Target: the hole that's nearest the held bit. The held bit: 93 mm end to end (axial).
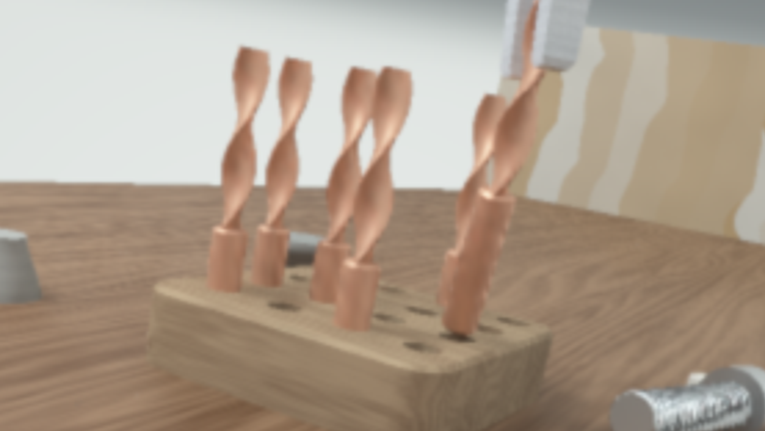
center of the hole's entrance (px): (457, 337)
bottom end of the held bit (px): (458, 328)
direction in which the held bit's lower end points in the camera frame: [-0.19, 0.85, 0.49]
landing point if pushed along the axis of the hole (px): (456, 335)

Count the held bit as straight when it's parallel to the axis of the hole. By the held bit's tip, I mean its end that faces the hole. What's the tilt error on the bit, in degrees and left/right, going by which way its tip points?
4° left

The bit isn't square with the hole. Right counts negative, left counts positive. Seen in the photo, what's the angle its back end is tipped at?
-4°

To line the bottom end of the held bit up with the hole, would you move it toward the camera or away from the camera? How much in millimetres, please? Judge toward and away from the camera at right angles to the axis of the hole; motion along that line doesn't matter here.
Hard to tell from this view: somewhere between 7.0 mm toward and 10.0 mm away. A closer look or another angle would help.

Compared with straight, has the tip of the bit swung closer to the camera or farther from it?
farther
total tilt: 11°
